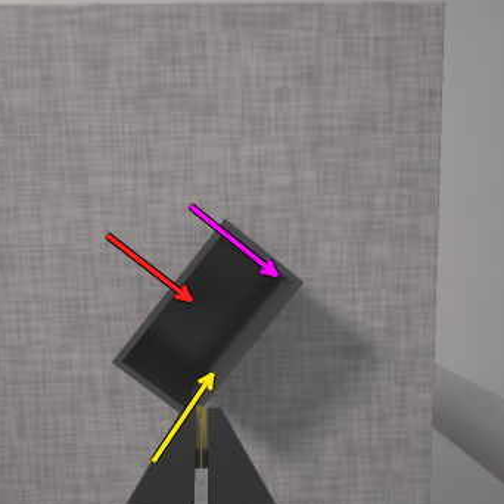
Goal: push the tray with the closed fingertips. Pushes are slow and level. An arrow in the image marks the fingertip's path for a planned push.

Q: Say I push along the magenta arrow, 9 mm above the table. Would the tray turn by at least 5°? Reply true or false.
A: true
